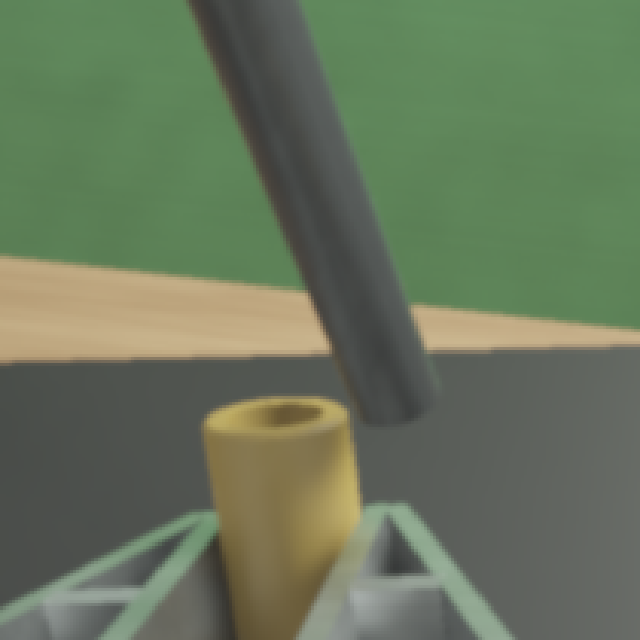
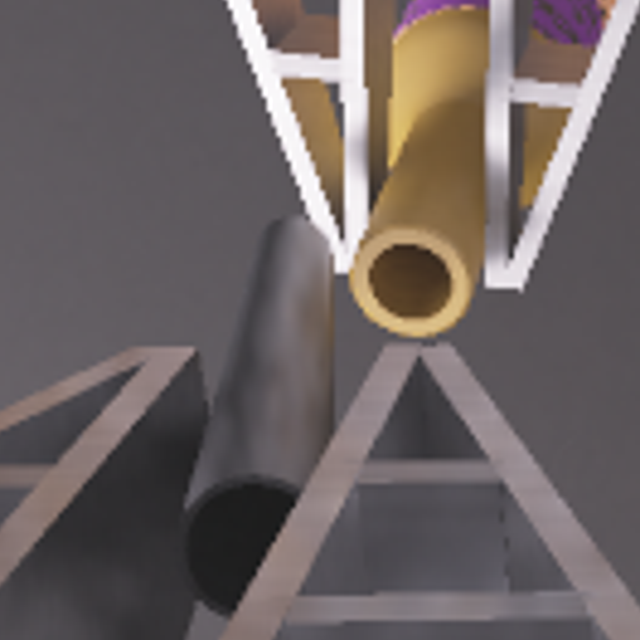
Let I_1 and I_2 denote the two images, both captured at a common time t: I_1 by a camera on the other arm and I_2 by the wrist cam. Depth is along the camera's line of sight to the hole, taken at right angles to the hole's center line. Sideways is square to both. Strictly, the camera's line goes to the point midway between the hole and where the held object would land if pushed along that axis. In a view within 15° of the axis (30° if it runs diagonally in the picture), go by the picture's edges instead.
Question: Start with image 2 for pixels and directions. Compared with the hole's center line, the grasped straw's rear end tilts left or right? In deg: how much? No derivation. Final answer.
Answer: 3° right
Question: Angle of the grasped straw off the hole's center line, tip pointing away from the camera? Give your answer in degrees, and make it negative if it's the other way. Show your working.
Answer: If it were straight, the grasped straw would be seen about 28° from end-on
It's seen about 7° from end-on
Its rear end leans 28 - 7 = 21° towards the camera, so its tip points away from the camera
=> 21
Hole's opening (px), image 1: (275, 415)
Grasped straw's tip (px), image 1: (398, 401)
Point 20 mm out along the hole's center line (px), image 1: (237, 148)
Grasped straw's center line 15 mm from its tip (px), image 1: (330, 225)
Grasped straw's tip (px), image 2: (294, 255)
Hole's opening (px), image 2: (410, 282)
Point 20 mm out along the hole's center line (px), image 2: (371, 385)
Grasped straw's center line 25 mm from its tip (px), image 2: (289, 293)
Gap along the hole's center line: 1.3 mm
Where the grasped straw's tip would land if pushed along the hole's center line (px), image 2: (297, 249)
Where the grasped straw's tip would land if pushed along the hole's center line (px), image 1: (400, 417)
